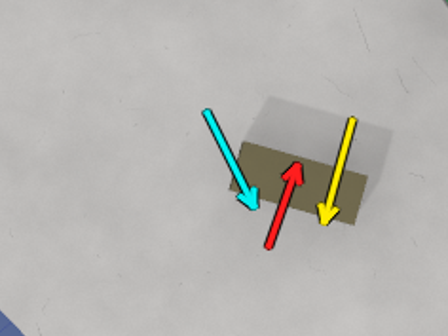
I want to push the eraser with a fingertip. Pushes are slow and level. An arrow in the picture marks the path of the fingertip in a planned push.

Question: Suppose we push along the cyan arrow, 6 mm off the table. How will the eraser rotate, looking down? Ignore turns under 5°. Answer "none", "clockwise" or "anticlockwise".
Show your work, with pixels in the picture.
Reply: The push goes from (206, 112) to (253, 206).
In the picture, it goes mostly down.
The center of mass is at (297, 183).
The push's line passes left of the center of mass.
Pushing down, left of the center of mass, turns it counterclockwise.
Answer: anticlockwise
